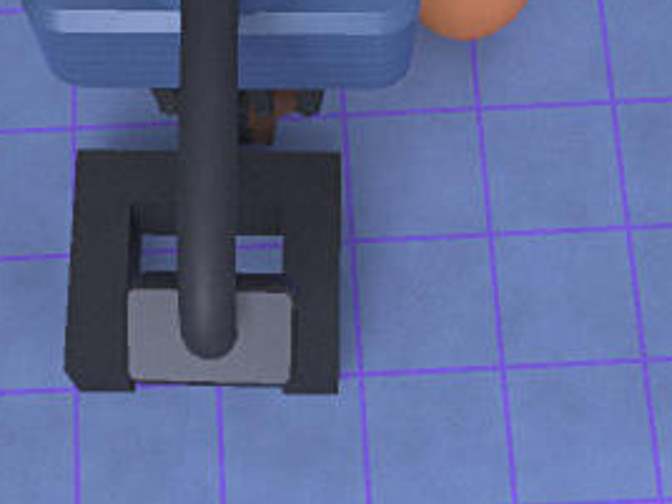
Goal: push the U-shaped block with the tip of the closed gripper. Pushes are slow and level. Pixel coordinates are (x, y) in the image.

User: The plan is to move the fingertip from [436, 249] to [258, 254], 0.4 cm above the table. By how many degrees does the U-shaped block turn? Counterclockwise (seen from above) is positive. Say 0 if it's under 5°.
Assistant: 0
